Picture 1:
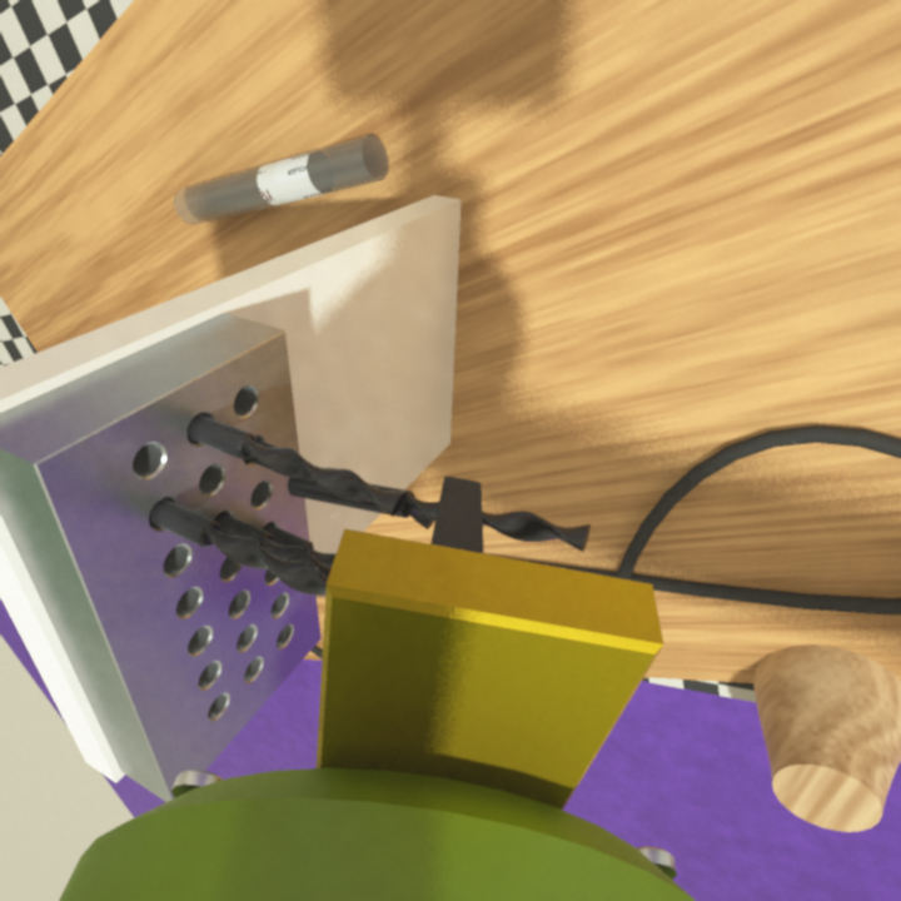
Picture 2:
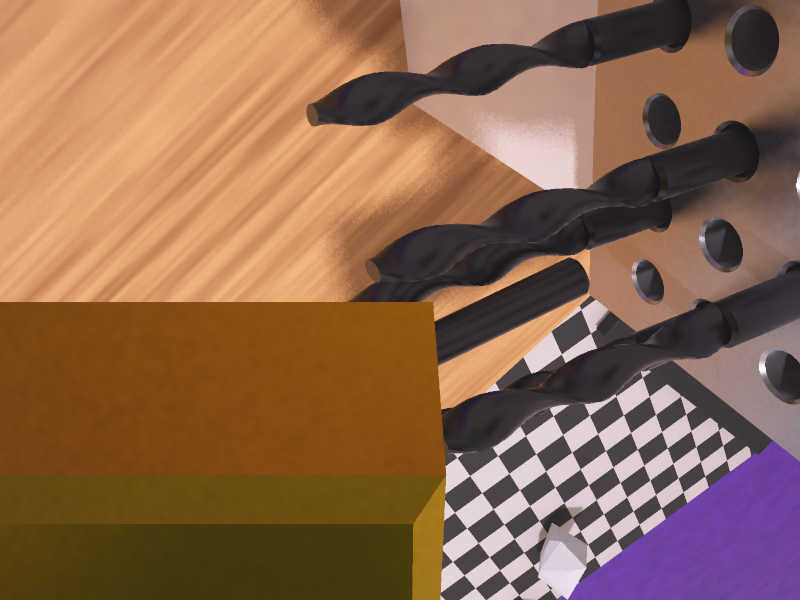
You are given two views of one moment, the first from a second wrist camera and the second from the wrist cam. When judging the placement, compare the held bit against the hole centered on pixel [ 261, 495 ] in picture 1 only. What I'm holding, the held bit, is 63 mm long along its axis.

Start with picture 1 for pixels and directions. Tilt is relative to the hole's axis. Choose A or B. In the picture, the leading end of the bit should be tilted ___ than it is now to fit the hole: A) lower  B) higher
B
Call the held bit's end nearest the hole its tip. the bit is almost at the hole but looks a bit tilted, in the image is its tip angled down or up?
its tip is angled down.
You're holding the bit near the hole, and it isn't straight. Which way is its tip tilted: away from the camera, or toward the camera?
away
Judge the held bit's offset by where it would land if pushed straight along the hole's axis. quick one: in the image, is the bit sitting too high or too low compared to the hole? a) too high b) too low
a
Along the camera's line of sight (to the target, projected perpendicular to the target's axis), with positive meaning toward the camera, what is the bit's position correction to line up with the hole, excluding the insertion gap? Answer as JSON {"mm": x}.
{"mm": -15.4}
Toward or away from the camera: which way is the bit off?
Toward the camera
